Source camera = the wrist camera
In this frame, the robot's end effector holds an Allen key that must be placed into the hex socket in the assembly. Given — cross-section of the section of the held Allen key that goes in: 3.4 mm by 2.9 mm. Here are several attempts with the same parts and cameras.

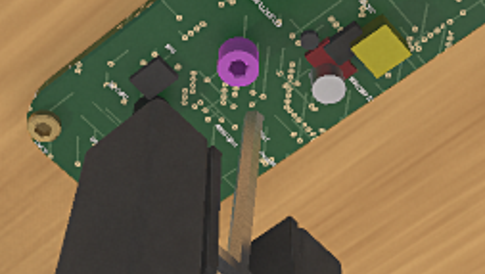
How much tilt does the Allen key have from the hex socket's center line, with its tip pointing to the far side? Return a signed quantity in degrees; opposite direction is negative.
-4
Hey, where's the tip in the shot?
(253, 117)
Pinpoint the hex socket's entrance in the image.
(238, 69)

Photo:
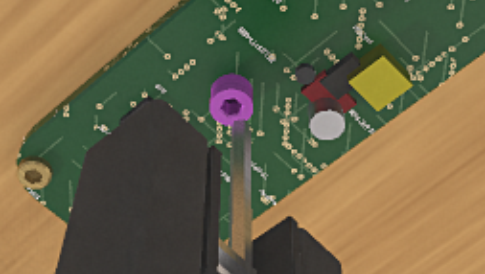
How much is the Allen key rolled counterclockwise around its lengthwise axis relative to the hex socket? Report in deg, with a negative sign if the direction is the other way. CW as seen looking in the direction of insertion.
-1
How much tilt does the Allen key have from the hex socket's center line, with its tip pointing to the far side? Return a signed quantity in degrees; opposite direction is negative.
0
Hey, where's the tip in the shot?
(240, 126)
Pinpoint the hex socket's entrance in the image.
(231, 107)

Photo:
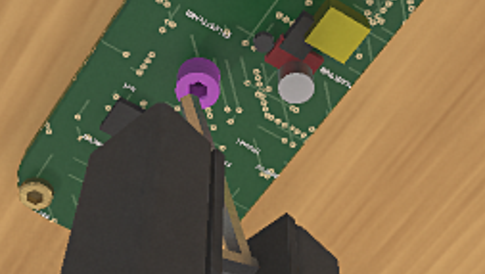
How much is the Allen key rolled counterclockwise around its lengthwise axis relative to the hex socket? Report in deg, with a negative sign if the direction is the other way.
-2
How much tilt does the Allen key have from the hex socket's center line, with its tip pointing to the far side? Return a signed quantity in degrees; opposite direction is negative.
-7
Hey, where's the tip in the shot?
(188, 100)
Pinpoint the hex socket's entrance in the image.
(197, 91)

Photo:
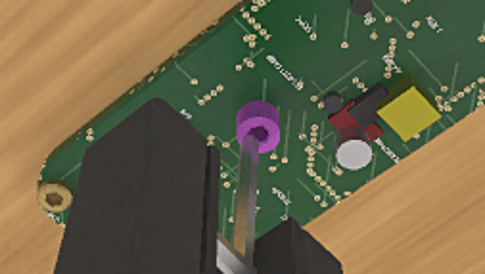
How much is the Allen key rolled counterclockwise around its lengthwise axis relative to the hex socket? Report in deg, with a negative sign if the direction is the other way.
0
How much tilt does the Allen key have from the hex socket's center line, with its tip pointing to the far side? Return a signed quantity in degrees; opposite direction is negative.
6
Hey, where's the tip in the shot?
(249, 142)
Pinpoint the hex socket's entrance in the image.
(258, 135)

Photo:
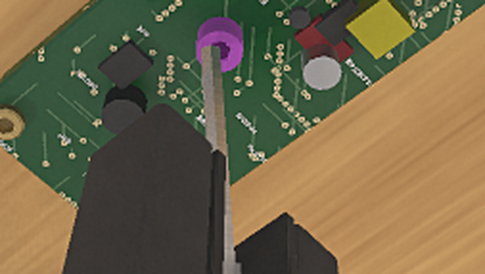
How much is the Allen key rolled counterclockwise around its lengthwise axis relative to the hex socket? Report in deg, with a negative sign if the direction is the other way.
17
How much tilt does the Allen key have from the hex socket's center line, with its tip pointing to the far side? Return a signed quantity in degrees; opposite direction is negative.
-30
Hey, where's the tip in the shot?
(210, 49)
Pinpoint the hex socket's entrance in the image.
(219, 52)

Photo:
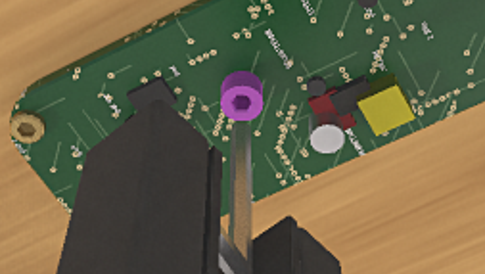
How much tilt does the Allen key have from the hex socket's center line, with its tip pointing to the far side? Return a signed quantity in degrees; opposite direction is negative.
0
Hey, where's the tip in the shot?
(241, 127)
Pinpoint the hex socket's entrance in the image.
(241, 103)

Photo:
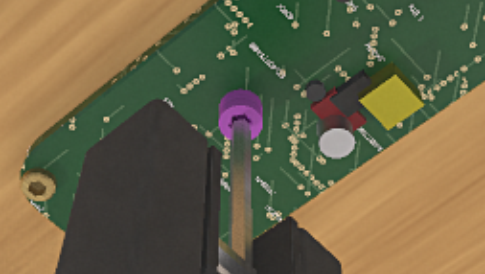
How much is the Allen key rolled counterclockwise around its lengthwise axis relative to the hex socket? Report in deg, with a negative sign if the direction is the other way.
0
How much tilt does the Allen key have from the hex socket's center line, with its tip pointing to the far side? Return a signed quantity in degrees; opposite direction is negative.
0
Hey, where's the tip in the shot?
(240, 126)
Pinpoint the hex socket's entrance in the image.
(240, 123)

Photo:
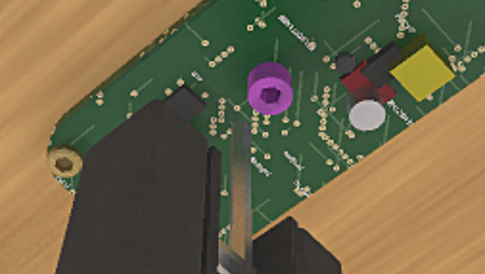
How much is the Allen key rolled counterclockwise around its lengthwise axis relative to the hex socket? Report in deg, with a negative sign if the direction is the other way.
0
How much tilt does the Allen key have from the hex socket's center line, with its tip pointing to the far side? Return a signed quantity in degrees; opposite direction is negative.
0
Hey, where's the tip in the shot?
(240, 126)
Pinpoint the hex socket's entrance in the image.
(270, 96)
